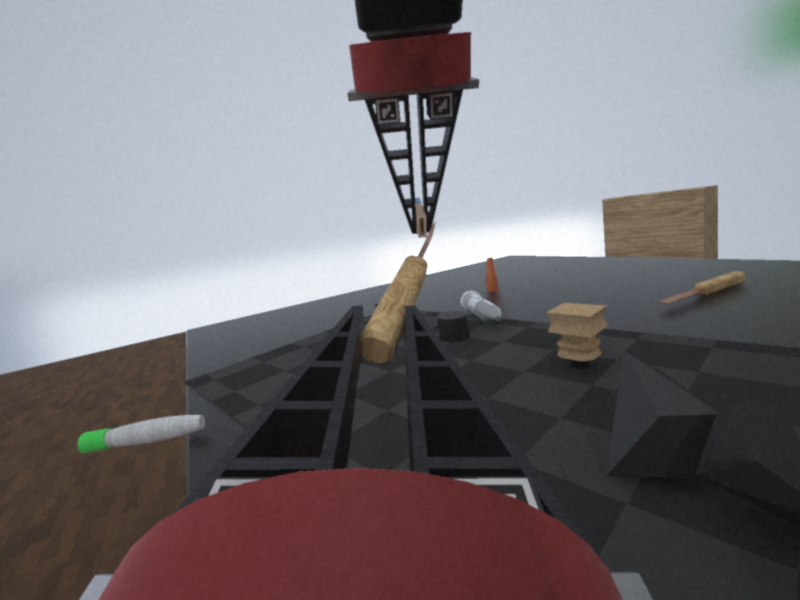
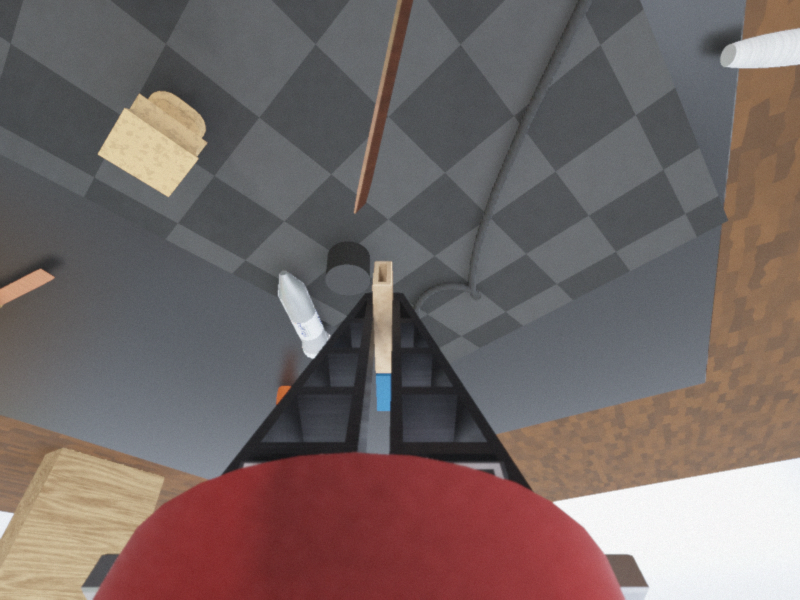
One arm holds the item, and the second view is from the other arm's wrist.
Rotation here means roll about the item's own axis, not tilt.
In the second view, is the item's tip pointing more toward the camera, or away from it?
Away
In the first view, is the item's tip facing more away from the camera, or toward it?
Away
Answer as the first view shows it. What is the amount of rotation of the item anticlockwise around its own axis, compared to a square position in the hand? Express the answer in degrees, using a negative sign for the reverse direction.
-9
